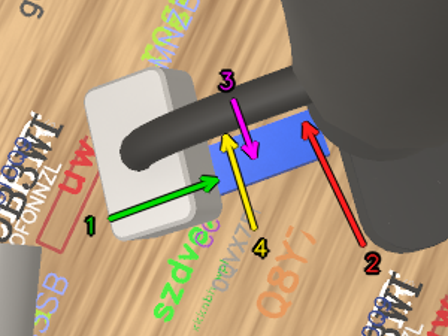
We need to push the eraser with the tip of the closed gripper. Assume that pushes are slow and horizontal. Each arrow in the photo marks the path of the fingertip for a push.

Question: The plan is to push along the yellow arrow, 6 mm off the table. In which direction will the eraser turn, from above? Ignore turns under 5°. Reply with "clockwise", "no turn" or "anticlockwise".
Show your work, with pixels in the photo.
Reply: The push goes from (254, 228) to (225, 136).
In the photo, it goes mostly up.
The center of mass is at (264, 153).
The push's line passes left of the center of mass.
Pushing up, left of the center of mass, turns it clockwise.
Answer: clockwise
